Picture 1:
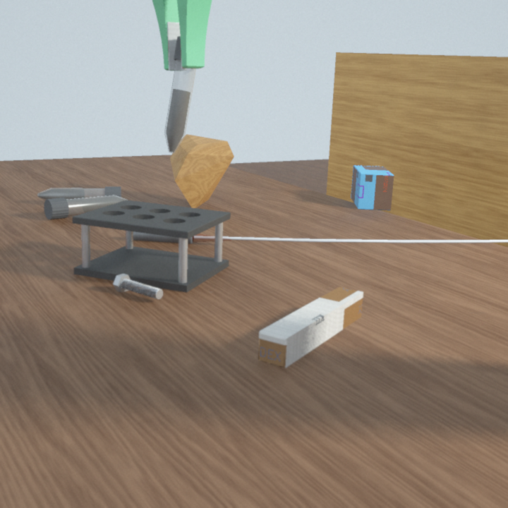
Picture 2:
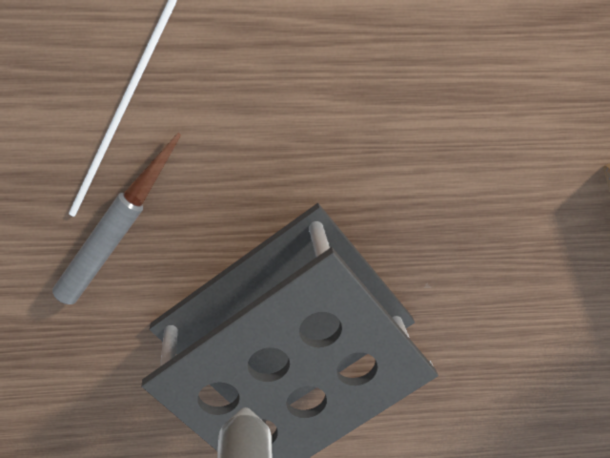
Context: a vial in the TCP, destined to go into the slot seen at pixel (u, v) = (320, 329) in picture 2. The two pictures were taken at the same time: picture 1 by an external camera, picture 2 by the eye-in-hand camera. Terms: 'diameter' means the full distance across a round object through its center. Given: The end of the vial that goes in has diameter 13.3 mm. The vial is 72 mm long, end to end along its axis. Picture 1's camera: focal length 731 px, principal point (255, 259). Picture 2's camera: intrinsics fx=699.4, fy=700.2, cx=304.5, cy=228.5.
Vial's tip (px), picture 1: (171, 153)
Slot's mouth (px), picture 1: (189, 214)
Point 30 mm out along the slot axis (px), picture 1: (190, 166)
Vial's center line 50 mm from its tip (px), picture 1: (184, 74)
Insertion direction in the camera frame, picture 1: [-0.04, 0.96, 0.27]
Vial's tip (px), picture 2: (245, 413)
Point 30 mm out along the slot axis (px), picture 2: (335, 392)
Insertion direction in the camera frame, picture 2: [-0.11, -0.46, 0.88]
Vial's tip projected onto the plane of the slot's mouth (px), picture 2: (240, 336)
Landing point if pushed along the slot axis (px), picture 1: (170, 206)
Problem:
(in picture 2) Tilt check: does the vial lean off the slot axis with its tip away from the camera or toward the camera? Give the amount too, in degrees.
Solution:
Away, 11°
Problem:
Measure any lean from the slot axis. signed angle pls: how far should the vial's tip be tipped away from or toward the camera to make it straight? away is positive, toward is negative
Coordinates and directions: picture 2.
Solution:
-11°
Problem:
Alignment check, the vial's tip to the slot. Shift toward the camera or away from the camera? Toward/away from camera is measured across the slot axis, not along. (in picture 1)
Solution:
Toward
